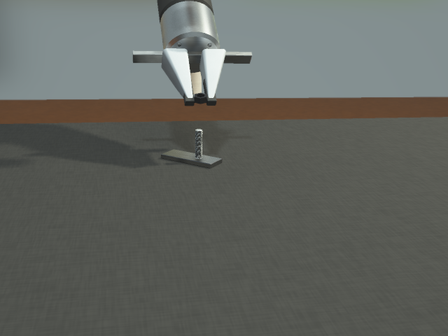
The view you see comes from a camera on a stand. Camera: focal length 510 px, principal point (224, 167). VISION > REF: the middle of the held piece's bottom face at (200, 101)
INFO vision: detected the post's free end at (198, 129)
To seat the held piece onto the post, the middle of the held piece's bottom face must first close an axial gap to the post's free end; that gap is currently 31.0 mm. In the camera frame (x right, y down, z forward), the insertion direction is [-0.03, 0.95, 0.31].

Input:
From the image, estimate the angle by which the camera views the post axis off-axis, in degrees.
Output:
76.3°
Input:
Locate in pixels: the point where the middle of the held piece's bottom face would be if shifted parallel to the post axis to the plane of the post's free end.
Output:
(200, 129)
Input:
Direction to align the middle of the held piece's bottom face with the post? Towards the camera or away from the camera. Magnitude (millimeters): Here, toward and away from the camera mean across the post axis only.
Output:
Can't tell exactly from this view: probably between 5.0 mm towards and 14.0 mm away. A closer look or another angle would help.
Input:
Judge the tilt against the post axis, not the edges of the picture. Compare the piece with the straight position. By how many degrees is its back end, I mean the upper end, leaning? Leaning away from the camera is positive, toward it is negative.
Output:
-13.4°
